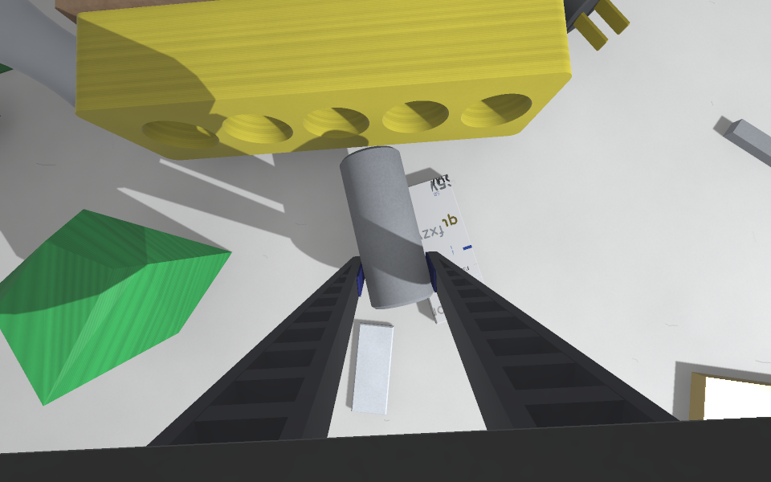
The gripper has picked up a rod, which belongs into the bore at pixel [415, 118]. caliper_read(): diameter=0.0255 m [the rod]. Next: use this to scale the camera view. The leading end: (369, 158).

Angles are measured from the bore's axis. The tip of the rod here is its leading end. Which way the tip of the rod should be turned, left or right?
It should be turned to the right.

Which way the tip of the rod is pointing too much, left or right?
It points too much to the left.

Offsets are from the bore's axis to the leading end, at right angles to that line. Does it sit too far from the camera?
Yes.

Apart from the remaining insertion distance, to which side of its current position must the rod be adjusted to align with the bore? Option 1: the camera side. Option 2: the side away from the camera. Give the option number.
1
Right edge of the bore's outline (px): (448, 115)
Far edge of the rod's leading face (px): (371, 166)
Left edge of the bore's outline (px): (382, 121)
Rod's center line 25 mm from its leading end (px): (383, 216)
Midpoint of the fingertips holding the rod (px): (395, 262)
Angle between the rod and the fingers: 72.9°
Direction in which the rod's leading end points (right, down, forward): [-0.23, -0.97, 0.08]
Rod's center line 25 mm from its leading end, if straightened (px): (372, 218)
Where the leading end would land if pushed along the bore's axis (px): (367, 131)
